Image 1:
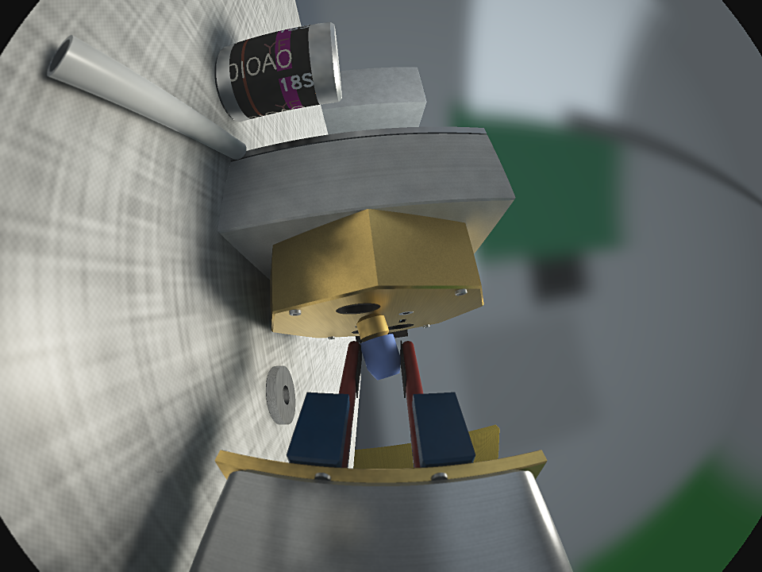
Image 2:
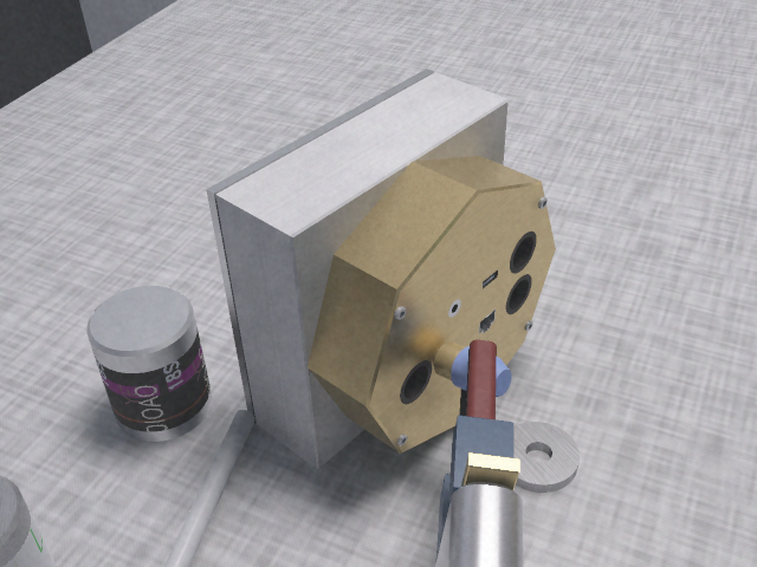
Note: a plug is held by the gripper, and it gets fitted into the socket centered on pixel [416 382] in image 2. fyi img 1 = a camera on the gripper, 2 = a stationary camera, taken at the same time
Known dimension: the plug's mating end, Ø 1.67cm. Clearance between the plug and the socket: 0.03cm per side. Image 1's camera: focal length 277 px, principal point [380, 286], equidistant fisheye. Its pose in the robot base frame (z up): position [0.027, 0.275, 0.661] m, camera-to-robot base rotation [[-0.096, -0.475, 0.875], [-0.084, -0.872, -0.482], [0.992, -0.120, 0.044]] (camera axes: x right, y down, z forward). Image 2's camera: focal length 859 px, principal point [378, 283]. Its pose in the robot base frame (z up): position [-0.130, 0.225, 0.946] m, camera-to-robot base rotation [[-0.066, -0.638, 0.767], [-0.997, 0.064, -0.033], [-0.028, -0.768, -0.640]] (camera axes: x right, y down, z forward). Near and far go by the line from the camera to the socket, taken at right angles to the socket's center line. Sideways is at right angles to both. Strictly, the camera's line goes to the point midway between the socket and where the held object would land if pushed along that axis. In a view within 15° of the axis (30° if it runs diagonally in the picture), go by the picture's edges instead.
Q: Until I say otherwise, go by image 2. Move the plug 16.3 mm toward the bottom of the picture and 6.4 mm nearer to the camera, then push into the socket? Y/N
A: No. Swing the plug's tail end 6° toward the bottom of the picture and 9° further from the camera, pivoting on its tip. Then make that move, and slide it straight in.
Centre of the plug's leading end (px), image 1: [368, 316]
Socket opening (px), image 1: [358, 309]
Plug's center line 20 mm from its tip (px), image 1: [379, 349]
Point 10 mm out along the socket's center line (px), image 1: [360, 328]
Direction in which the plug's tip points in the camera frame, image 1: [-0.31, -0.91, 0.29]
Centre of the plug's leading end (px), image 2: [441, 356]
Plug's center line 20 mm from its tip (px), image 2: [474, 371]
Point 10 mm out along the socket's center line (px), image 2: [432, 392]
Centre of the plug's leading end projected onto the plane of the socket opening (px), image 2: [439, 355]
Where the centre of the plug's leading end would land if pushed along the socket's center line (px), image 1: [368, 314]
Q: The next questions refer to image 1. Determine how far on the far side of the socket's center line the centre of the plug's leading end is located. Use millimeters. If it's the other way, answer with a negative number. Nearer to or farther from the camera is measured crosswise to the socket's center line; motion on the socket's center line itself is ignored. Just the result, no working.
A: 16.7
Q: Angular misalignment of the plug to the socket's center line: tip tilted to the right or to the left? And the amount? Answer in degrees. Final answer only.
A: 10° left
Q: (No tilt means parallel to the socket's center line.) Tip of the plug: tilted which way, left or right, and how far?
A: 10° to the left
